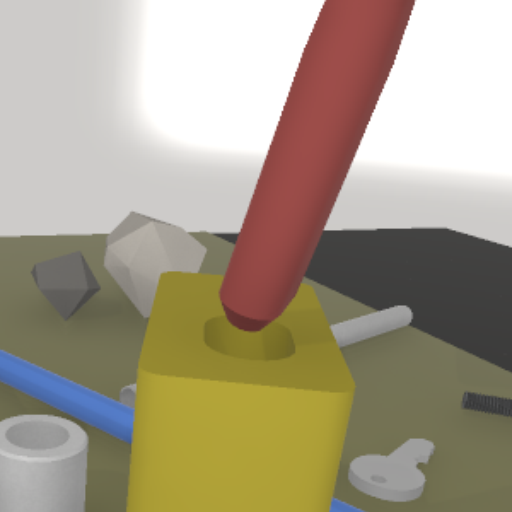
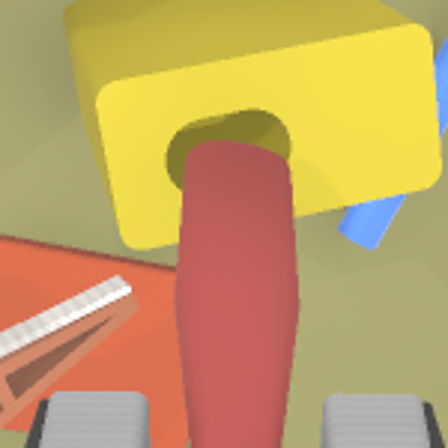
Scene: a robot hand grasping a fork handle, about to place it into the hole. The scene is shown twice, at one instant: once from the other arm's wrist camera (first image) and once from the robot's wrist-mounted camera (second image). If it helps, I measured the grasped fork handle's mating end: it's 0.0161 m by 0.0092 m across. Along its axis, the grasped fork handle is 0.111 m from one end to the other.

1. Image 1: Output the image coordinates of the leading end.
(249, 314)

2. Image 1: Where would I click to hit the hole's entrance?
(248, 336)

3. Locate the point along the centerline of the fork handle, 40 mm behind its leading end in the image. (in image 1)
(363, 21)

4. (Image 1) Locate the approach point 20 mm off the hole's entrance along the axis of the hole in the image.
(268, 196)

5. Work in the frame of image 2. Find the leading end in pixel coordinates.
(238, 157)

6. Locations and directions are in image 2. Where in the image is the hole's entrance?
(228, 153)

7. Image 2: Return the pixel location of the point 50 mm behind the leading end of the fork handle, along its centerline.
(236, 377)

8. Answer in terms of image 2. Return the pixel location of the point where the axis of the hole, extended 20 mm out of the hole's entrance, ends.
(258, 198)

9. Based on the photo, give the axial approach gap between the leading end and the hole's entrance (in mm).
3.0 mm

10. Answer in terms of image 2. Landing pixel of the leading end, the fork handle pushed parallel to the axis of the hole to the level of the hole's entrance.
(234, 151)

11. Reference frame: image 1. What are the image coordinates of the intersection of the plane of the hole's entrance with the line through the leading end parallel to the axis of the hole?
(247, 334)

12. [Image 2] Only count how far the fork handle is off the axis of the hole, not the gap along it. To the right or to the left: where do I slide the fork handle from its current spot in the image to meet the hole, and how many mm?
To the left, 0.8 mm

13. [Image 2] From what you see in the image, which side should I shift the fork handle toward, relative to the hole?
The left

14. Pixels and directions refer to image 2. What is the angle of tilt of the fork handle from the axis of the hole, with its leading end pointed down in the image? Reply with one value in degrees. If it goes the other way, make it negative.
-12.2

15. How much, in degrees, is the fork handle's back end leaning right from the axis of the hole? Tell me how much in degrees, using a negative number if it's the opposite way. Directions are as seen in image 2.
-12.4

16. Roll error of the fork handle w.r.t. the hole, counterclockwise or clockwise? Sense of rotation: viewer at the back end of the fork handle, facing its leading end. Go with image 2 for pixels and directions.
clockwise

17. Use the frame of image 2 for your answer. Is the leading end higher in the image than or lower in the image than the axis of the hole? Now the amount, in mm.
higher, 0.3 mm

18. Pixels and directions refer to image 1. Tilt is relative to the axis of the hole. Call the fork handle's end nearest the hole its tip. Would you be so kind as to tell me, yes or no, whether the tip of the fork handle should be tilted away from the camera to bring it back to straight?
No

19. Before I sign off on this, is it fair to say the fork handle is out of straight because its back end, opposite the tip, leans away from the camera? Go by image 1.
No
